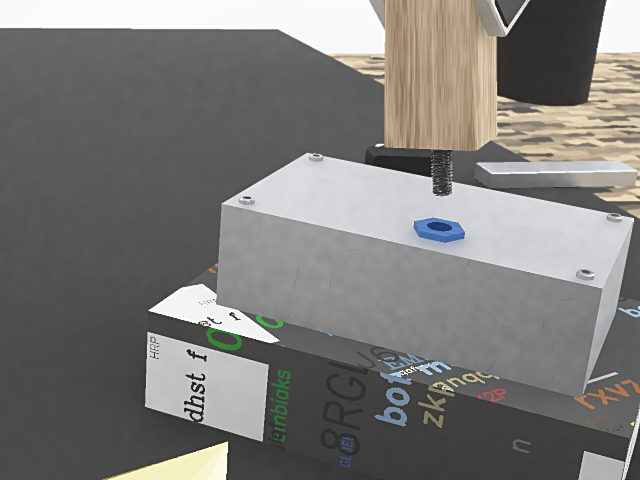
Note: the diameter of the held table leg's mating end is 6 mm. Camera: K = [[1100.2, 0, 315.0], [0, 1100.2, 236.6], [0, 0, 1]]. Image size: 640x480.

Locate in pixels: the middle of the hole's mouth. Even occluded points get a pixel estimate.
(439, 226)

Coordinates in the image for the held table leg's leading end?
(442, 194)

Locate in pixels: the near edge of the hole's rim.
(438, 230)

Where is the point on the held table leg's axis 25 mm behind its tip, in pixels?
(441, 106)

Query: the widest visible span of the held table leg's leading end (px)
20

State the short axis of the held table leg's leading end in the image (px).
5

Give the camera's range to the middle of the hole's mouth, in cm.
31.6 cm

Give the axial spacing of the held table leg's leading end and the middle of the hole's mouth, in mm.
9.4

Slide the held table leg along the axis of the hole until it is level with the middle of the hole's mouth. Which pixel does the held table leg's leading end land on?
(437, 225)

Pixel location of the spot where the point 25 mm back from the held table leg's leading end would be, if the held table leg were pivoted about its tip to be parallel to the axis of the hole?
(453, 108)

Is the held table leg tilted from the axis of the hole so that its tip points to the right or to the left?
right

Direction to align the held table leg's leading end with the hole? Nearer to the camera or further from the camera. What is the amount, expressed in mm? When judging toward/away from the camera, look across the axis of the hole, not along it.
1.2 mm nearer

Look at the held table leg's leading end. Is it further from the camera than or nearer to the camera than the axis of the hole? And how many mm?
1.2 mm further

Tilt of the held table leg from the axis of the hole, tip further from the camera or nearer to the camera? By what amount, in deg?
4° nearer
